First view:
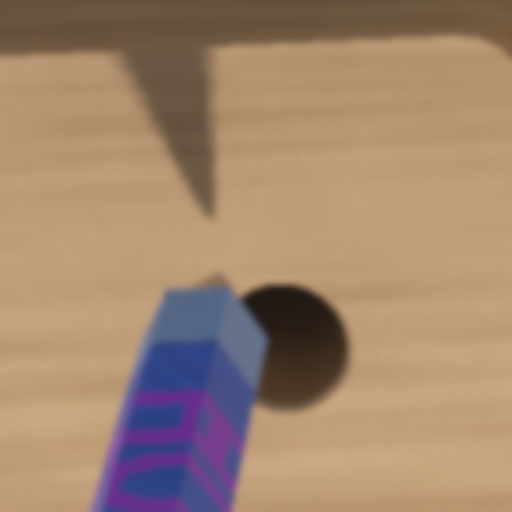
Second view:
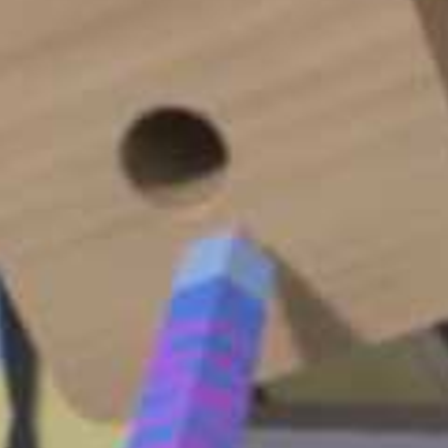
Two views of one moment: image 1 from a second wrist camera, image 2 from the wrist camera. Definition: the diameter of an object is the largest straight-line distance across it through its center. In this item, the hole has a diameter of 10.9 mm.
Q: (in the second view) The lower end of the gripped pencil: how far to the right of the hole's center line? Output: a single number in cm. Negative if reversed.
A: 0.8

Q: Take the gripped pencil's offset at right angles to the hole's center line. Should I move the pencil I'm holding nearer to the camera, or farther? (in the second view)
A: I should move it nearer.

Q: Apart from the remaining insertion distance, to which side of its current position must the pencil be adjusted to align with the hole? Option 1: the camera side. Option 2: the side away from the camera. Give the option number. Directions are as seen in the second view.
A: 1
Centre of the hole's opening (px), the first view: (283, 346)
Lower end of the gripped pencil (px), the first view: (219, 278)
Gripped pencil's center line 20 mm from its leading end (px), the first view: (195, 371)
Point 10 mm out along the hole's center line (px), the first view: (274, 392)
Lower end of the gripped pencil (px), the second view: (240, 227)
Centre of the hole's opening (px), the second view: (175, 161)
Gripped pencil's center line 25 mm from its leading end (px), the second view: (216, 324)
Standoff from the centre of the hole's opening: 0.4 cm
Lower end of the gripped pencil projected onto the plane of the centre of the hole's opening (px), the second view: (243, 214)
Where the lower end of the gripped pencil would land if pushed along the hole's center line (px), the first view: (223, 262)
